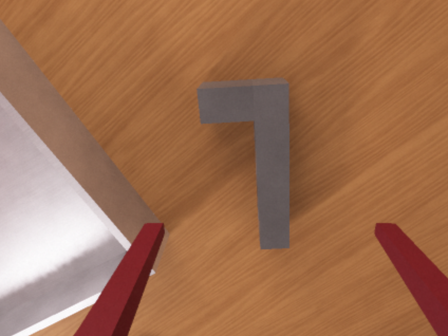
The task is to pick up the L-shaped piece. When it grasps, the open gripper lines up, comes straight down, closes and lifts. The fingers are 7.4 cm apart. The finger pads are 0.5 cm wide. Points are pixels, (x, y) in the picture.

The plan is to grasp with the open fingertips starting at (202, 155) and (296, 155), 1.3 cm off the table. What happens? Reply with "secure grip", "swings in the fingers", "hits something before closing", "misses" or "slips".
secure grip
